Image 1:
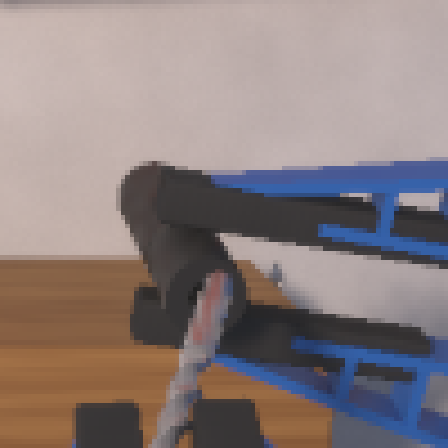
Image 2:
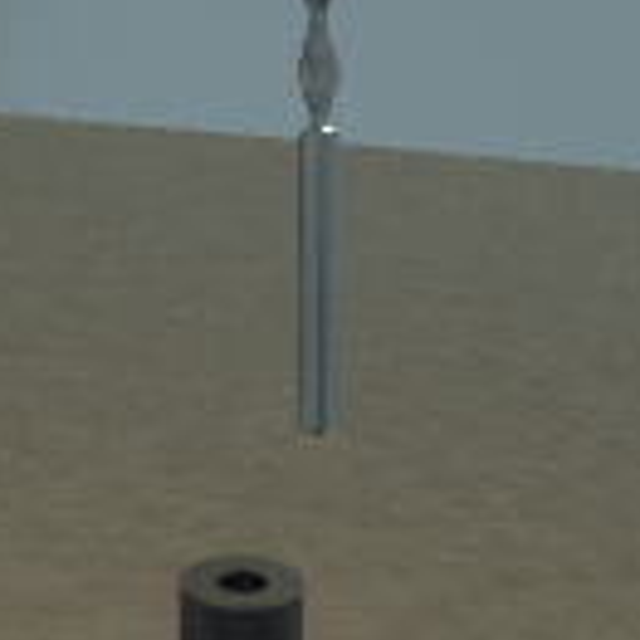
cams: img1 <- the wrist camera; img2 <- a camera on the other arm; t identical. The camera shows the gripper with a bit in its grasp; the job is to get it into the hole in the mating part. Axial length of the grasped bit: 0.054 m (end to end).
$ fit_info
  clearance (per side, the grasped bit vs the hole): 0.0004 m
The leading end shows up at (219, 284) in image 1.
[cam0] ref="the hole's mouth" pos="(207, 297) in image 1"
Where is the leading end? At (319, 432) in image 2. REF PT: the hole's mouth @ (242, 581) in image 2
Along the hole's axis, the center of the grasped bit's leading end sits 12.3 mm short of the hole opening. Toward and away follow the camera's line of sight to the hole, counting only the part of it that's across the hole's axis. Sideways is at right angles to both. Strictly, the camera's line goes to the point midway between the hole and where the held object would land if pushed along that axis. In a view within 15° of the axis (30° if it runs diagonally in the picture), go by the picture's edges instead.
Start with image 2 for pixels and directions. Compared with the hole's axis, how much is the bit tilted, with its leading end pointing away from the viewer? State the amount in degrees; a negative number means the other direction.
-16

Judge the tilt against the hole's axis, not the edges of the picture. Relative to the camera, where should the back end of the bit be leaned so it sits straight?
Toward the camera

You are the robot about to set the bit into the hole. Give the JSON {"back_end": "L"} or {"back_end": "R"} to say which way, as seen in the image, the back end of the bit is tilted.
{"back_end": "L"}

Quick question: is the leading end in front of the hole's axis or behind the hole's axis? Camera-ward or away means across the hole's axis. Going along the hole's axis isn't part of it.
behind

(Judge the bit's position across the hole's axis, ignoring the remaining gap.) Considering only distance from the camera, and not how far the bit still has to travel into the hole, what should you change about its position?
Move it closer to the camera

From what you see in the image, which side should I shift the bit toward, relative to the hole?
The left

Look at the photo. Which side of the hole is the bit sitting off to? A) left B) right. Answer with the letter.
B
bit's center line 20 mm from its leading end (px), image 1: (200, 343)
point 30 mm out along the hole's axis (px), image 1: (258, 394)
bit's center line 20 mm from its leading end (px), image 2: (319, 184)
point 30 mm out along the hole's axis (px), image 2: (256, 226)
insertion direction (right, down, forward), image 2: [-0.02, 0.96, 0.27]
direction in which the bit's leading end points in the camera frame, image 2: [0.00, 1.00, -0.02]
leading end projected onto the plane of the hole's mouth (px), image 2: (311, 570)
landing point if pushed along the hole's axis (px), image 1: (199, 250)
